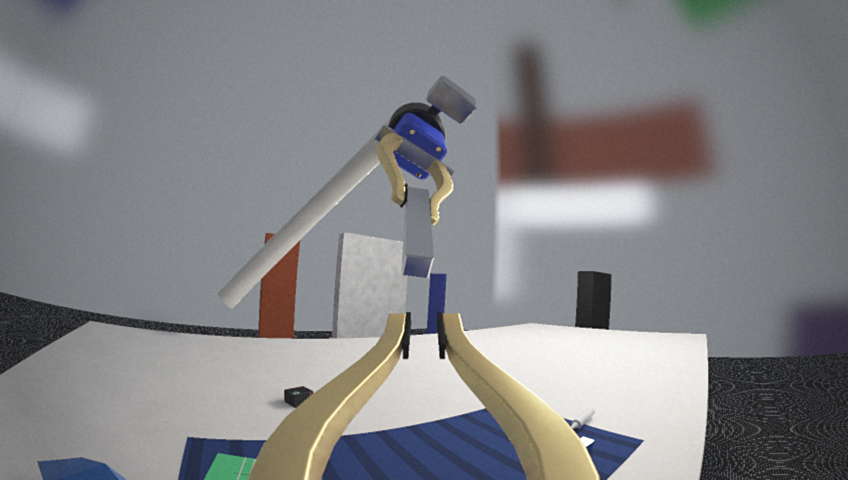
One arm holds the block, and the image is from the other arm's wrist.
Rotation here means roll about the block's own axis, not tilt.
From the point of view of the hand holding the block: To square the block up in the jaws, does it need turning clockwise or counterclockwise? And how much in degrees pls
counterclockwise, 25 degrees
